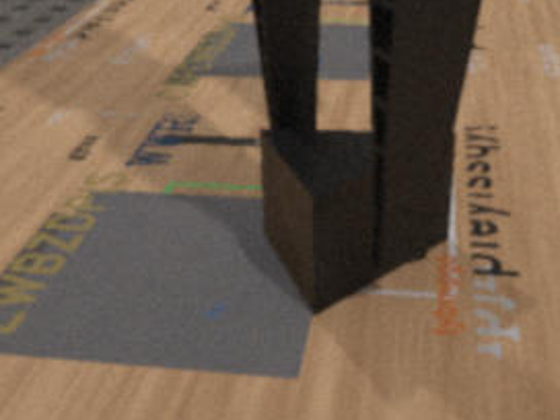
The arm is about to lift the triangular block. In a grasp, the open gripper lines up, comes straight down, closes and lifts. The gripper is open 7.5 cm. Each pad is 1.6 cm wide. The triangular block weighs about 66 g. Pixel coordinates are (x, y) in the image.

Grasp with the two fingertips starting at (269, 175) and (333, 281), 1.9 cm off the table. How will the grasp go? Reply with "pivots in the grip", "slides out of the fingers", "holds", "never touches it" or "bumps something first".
holds
